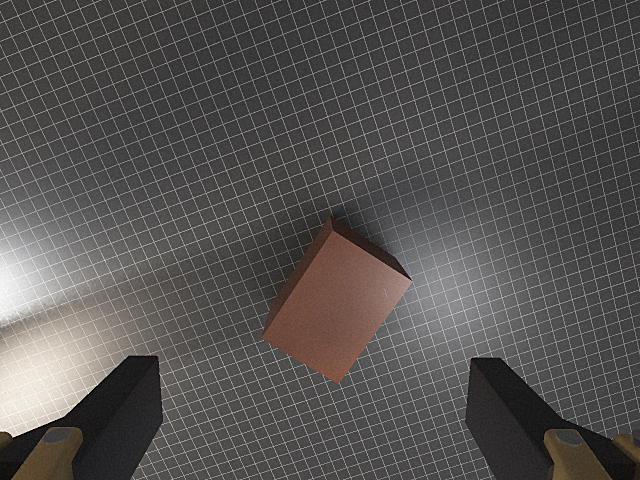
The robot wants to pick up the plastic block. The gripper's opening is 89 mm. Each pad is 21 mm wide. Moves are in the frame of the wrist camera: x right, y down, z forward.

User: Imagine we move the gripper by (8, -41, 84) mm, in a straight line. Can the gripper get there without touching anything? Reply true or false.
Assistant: true
